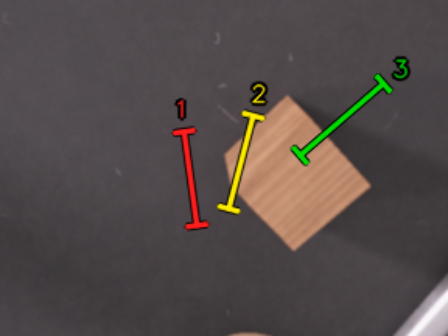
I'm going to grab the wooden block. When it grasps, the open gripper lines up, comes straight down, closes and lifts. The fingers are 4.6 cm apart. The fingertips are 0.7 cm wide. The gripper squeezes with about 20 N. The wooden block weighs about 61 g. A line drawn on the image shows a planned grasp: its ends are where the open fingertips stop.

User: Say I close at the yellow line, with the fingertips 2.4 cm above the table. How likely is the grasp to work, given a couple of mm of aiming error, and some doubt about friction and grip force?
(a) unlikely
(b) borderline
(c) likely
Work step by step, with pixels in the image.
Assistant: Open fingertips: [228, 208] and [253, 115]
Way in: clear.
The fingers overlap it by 3.8 cm from their tips.
They meet a corner or a slope.
That's too steep for friction to hold.
Answer: a
